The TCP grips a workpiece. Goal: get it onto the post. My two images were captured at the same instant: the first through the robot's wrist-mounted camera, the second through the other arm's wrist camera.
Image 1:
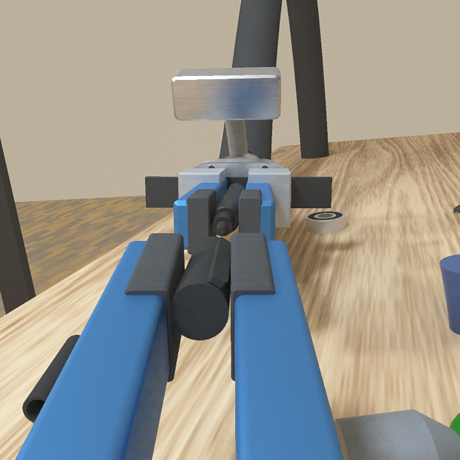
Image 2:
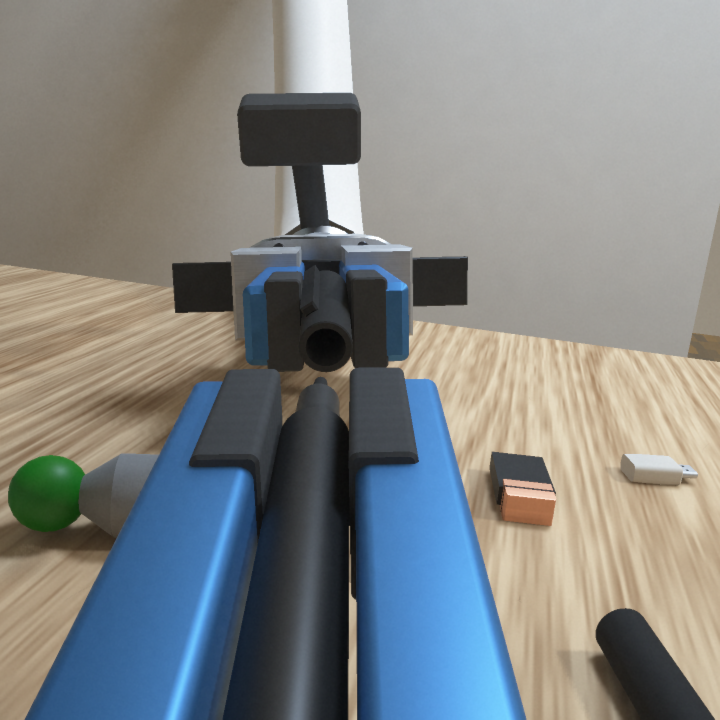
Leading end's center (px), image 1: [213, 255]
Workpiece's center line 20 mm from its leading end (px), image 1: [208, 274]
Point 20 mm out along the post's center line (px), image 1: [215, 243]
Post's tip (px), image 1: [220, 231]
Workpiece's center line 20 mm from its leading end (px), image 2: [325, 320]

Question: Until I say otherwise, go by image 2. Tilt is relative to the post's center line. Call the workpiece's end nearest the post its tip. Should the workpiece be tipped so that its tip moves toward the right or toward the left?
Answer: Its tip should move toward the left.

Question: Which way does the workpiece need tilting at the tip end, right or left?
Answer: Left
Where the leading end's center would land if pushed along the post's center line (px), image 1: [220, 238]

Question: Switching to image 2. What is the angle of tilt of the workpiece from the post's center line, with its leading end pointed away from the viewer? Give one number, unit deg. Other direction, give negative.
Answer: 0

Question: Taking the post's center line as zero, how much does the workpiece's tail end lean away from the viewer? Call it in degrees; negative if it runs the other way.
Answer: 0
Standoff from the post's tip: 27 mm

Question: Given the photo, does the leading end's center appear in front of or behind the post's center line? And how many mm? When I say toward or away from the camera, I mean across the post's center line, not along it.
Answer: 2 mm behind

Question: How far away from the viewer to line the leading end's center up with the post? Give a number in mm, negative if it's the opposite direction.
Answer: -2
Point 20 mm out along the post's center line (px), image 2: [324, 347]
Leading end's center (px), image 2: [325, 347]
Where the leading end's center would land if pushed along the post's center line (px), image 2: [321, 394]
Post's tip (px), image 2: [320, 382]
